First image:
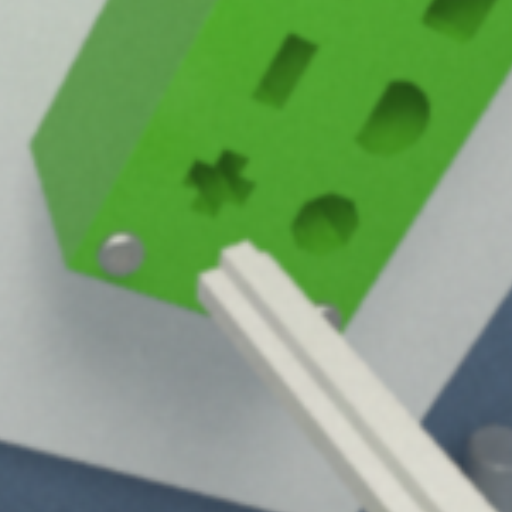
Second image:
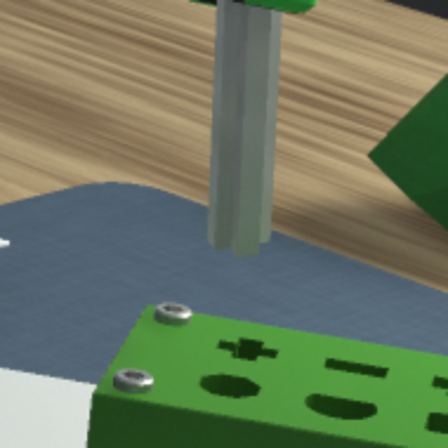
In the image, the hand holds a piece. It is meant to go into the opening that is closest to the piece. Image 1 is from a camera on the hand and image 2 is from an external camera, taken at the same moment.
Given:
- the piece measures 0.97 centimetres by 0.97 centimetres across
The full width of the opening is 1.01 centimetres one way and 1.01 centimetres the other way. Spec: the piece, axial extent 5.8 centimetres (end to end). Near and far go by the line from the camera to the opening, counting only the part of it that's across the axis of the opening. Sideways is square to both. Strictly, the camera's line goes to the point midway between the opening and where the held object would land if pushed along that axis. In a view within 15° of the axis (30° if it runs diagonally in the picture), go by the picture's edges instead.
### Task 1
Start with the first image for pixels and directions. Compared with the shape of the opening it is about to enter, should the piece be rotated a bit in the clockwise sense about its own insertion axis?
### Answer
Yes
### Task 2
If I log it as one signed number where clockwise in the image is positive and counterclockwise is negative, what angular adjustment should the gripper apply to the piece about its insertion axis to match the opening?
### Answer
29°
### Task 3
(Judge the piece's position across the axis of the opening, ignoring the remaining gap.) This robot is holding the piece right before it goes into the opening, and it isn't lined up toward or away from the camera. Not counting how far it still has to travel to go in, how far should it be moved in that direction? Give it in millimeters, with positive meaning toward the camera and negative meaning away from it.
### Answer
+1 mm
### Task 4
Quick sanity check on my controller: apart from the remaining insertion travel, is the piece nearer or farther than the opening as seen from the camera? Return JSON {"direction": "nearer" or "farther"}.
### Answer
{"direction": "farther"}
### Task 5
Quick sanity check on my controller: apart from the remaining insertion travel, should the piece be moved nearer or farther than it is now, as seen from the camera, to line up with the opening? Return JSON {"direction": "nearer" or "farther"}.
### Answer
{"direction": "nearer"}
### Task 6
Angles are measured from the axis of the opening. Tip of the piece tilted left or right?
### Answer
Left
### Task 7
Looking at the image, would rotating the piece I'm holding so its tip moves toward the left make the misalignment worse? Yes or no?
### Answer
Yes
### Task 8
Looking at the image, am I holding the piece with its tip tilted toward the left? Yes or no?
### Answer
Yes
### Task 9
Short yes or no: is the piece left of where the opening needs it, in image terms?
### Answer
Yes
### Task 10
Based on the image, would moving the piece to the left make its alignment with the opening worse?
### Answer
Yes
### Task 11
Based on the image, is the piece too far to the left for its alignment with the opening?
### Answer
Yes
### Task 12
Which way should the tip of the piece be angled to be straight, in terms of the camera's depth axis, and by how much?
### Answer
Away from the camera, 16°
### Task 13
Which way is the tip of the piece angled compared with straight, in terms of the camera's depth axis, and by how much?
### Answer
Toward the camera, 16°
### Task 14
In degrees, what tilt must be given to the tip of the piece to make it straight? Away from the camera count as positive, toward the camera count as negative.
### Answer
+16°
